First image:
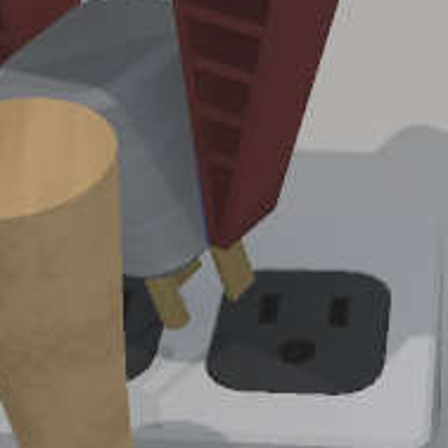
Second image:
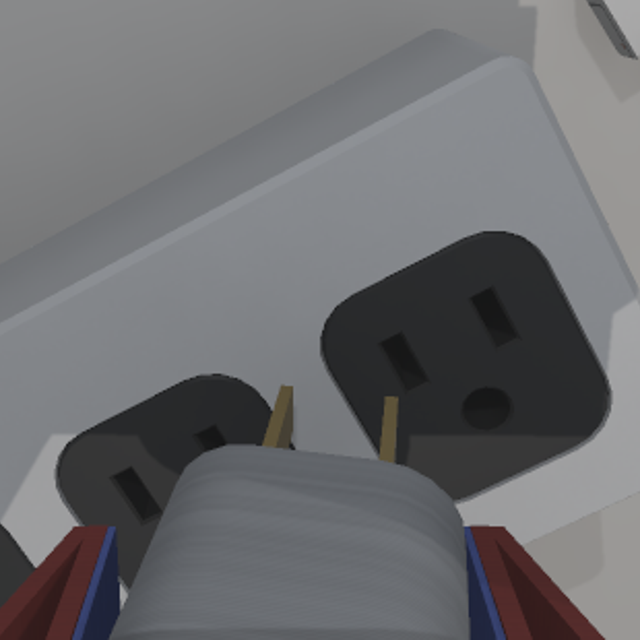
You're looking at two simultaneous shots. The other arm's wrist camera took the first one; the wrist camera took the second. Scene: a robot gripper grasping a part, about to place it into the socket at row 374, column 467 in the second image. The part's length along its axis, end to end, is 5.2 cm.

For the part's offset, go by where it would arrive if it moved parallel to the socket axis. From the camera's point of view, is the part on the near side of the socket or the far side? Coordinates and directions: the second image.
The far side.

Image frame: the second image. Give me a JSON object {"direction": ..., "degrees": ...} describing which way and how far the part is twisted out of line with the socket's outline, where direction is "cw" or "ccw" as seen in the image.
{"direction": "cw", "degrees": 29}

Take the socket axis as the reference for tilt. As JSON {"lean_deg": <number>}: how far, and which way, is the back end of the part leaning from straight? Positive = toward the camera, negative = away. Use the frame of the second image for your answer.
{"lean_deg": -3}

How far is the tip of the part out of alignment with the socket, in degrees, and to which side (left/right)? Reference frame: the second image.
11 degrees, right

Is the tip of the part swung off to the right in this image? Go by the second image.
Yes.

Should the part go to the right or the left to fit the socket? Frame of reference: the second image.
It should go to the right.

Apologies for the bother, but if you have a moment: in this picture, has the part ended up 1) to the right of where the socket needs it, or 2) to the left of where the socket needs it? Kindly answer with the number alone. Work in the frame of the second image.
2

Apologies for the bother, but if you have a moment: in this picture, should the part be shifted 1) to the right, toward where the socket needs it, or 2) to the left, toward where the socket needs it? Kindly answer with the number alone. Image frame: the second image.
1
